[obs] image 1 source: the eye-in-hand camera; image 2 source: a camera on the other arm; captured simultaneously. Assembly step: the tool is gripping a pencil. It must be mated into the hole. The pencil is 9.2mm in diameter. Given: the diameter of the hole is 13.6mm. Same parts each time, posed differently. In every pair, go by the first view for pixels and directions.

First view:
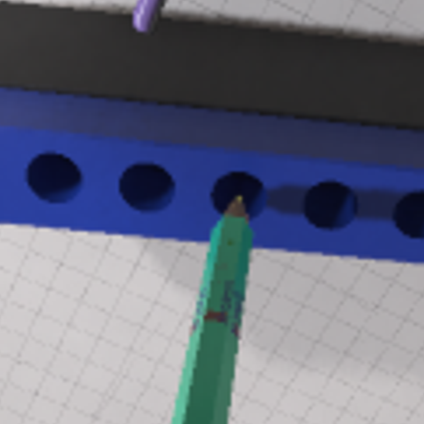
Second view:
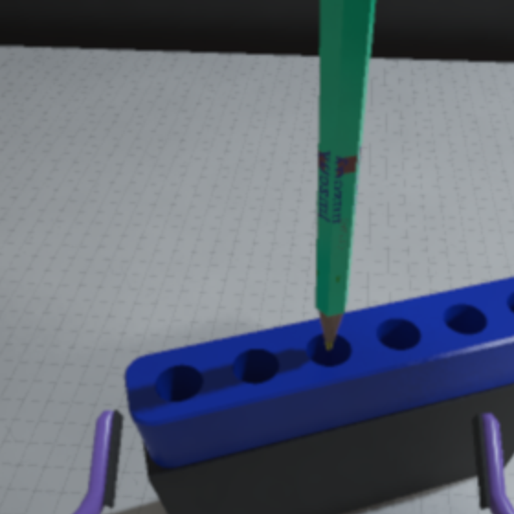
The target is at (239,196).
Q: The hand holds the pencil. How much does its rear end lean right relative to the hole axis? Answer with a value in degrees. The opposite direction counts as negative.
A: 0.0
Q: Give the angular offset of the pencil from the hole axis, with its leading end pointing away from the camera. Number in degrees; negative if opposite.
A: 0.0
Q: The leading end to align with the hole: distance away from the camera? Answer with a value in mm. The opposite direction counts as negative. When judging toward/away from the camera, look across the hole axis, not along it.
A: 0.0
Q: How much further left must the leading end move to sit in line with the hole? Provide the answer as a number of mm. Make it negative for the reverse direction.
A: 0.0
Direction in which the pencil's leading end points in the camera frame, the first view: [0.01, -0.46, 0.89]

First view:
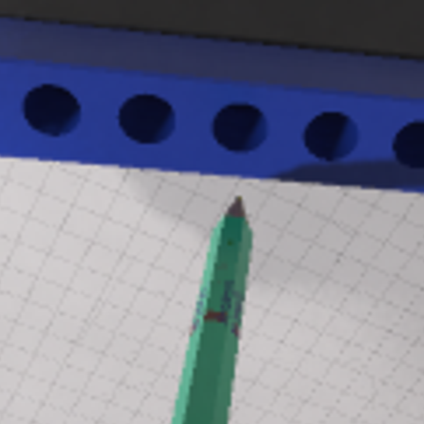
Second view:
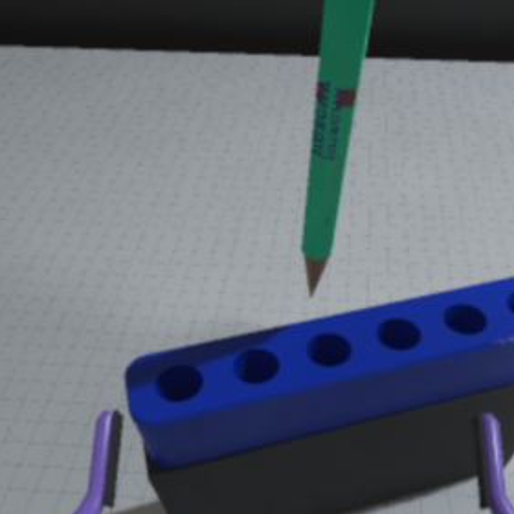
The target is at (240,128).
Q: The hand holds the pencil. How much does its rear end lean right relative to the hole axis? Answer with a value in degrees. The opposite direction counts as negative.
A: -3.6
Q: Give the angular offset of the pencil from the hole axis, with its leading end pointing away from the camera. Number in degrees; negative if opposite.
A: 4.8
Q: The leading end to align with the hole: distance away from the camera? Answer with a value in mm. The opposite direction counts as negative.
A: -14.4
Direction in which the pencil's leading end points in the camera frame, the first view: [0.01, -0.46, 0.89]

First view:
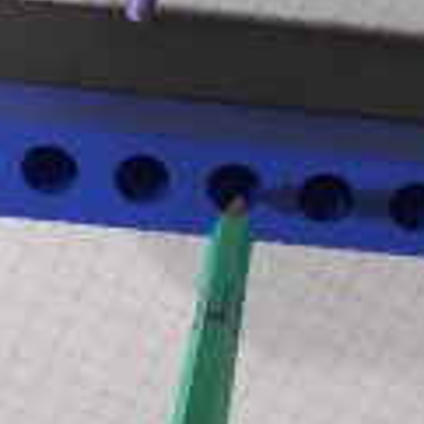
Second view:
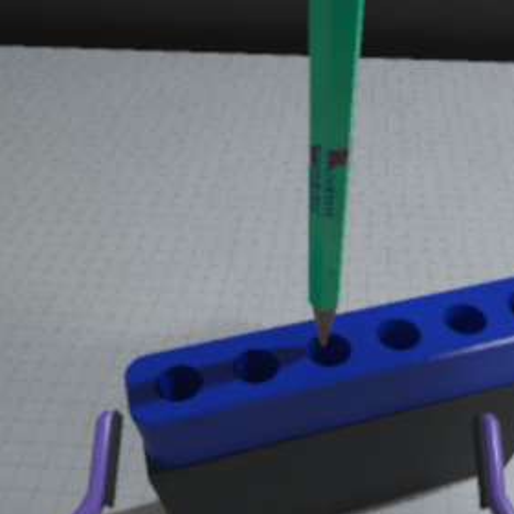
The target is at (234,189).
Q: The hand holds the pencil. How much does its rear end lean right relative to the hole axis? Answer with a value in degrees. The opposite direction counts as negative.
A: 0.0
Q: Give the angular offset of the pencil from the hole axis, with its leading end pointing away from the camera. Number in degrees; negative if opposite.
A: -0.2
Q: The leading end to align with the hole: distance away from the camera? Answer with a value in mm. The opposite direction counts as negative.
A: -1.5
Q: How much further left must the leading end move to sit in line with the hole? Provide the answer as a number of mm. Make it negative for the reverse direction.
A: 1.4
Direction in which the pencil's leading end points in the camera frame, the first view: [0.01, -0.46, 0.89]

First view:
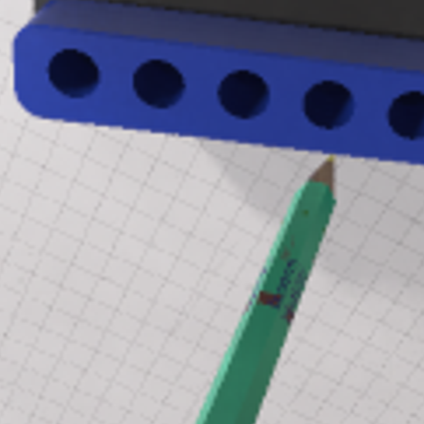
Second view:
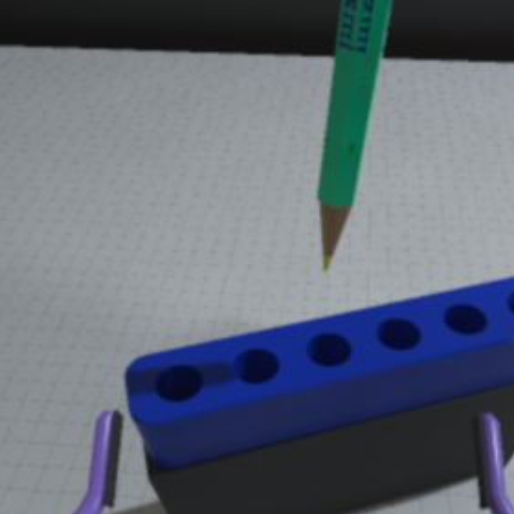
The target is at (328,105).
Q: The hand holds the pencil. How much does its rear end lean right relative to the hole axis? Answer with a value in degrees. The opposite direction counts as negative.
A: -9.1
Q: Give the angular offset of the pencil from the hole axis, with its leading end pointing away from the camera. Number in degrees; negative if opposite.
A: -6.8
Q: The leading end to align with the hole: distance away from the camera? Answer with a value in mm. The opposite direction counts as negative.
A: 0.3
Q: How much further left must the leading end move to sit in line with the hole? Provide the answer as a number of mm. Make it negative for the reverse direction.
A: 2.2
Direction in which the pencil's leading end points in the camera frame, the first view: [0.23, -0.56, 0.80]

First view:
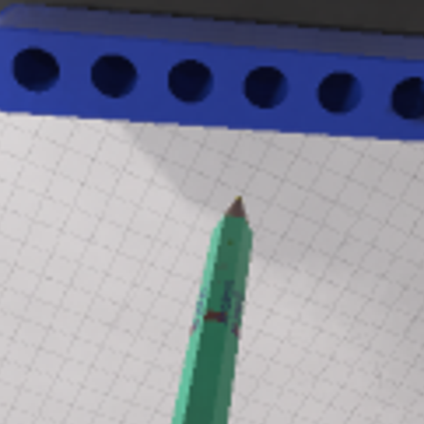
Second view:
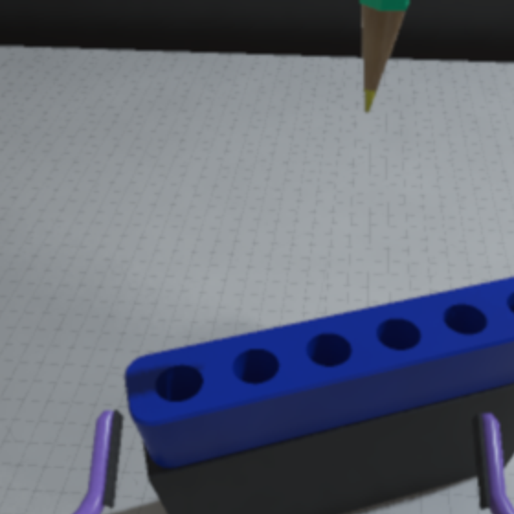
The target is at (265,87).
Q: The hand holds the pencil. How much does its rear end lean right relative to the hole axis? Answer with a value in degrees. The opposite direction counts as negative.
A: -4.6
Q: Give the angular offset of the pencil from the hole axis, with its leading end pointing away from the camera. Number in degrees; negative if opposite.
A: 0.1
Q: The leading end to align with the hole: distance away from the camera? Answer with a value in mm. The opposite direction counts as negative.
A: -4.9
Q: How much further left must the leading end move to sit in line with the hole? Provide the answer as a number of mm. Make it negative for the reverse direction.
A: -8.0
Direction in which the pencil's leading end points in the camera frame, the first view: [0.01, -0.46, 0.89]
